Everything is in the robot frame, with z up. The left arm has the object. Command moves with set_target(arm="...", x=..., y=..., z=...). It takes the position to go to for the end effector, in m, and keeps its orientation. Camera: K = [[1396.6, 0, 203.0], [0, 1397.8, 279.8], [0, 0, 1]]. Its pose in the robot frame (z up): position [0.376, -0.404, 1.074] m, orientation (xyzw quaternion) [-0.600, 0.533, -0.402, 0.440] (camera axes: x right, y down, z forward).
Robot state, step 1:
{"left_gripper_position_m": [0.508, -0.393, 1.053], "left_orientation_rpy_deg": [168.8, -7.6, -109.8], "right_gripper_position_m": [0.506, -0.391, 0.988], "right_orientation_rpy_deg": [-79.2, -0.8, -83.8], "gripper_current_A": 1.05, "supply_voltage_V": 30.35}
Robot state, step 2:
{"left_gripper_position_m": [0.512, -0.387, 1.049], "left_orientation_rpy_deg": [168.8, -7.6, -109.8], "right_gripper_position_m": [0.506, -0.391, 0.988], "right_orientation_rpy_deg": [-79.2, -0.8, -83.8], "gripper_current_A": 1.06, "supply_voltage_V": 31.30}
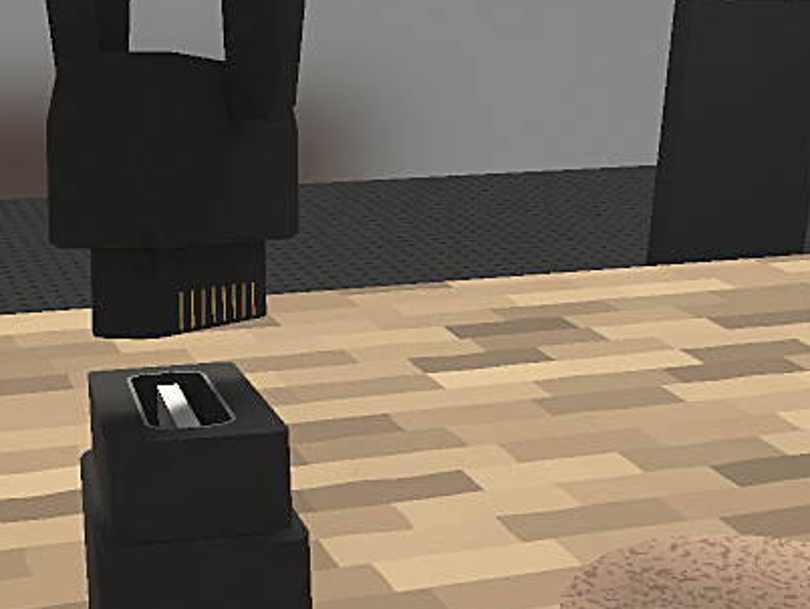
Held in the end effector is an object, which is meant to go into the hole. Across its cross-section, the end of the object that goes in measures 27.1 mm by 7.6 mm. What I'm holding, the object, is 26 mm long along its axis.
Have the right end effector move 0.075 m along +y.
set_target(arm="right", x=0.506, y=-0.316, z=0.988)
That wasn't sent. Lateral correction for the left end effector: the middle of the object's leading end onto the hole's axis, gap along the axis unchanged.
set_target(arm="left", x=0.516, y=-0.385, z=1.048)
